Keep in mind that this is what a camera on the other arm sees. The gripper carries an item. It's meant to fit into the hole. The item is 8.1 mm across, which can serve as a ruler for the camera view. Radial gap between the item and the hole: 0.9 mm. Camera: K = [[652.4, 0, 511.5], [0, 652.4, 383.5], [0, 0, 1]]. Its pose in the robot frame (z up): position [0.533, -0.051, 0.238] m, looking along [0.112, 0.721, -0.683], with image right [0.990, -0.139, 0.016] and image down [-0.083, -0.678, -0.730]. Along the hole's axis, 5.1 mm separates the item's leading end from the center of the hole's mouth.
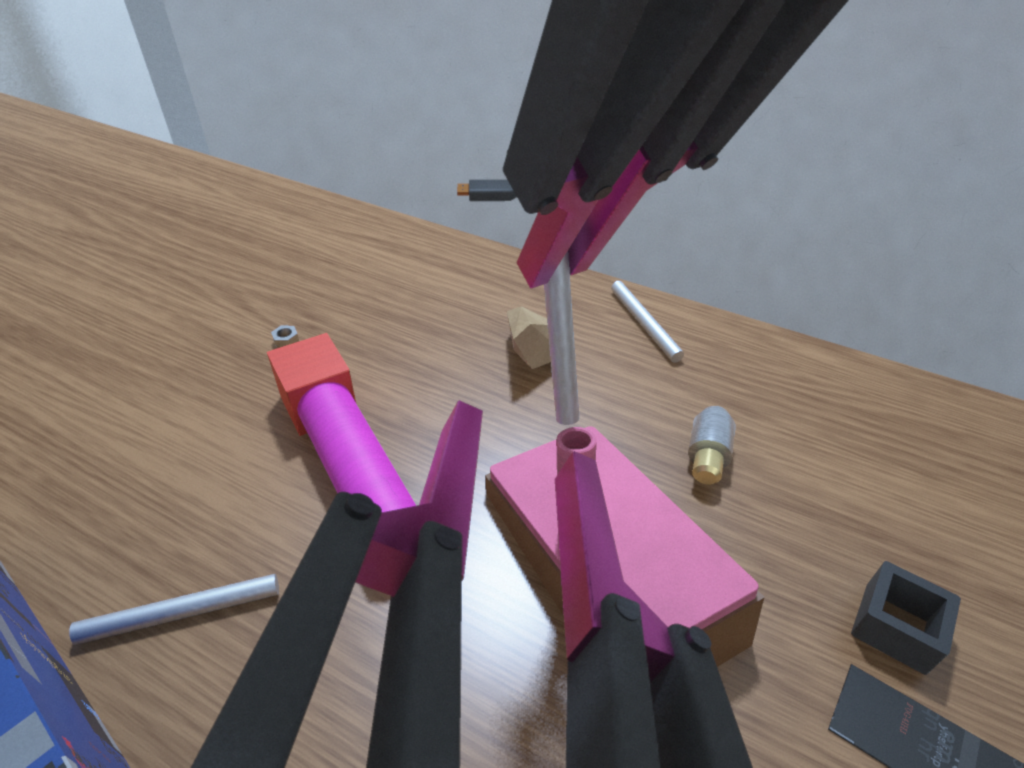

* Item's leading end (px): [567, 418]
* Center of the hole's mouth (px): [576, 438]
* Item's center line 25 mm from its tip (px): [562, 353]
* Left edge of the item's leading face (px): [556, 418]
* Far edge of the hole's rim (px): [576, 429]
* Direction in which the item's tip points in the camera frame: [0.11, 0.87, 0.49]
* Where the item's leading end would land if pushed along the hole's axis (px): [567, 429]
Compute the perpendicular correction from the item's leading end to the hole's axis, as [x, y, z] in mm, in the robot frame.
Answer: [1.8, -5.3, 0.8]
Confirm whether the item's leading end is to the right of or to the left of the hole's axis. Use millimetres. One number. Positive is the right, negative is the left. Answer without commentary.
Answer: -3
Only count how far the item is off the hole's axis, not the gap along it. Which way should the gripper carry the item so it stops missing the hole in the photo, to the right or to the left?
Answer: It should carry it to the right.
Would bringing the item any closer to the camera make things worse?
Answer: No
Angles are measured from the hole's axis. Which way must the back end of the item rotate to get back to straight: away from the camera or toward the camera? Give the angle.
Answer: Toward the camera, 6°
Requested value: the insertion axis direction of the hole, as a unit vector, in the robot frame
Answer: [0.05, -0.14, -0.99]
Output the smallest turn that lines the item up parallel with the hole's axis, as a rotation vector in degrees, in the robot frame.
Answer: [6, 2, 0]
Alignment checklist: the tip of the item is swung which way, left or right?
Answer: right
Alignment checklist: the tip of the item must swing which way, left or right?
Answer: left
